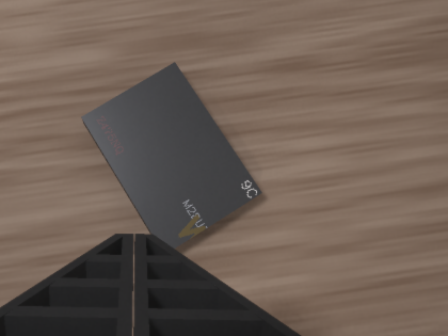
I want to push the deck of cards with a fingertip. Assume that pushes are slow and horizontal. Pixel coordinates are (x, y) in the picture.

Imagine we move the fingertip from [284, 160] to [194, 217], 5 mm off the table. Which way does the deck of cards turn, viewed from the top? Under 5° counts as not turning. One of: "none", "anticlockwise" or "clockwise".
clockwise
